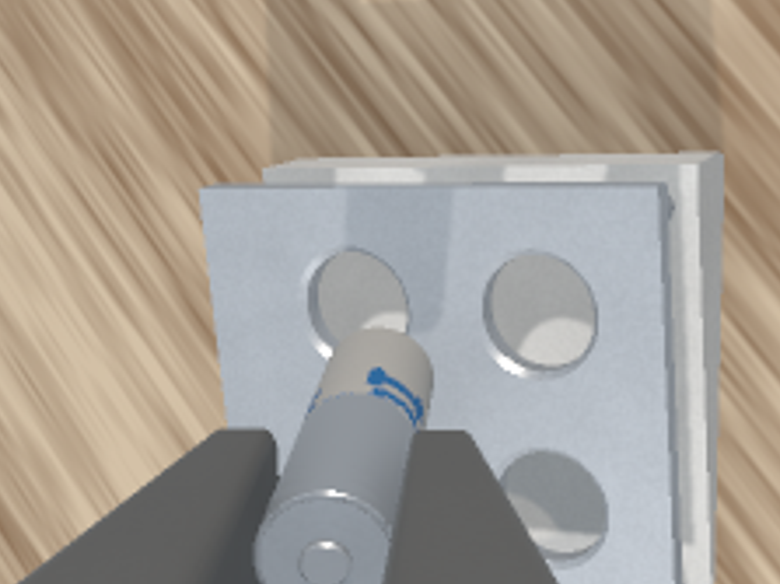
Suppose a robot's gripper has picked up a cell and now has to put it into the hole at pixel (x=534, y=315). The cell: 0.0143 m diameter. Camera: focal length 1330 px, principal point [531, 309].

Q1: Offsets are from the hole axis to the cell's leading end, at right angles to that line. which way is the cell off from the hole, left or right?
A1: left
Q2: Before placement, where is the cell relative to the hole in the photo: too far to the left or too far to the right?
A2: It's too far to the left.
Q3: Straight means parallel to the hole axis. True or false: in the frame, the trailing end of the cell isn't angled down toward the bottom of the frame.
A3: False
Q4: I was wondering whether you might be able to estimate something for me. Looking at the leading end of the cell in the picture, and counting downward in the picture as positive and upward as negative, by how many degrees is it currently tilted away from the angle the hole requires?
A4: -3°
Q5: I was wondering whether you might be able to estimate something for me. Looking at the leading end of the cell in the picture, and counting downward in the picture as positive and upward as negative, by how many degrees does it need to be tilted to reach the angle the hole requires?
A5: +3°
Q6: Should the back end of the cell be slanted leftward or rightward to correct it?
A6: It should be slanted leftward.
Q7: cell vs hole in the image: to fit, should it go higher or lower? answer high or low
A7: high
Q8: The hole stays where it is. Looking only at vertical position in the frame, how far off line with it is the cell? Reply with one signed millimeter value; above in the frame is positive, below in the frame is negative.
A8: -7.9 mm
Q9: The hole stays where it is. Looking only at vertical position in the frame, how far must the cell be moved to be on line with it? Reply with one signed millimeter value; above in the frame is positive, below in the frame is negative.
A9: +7.9 mm
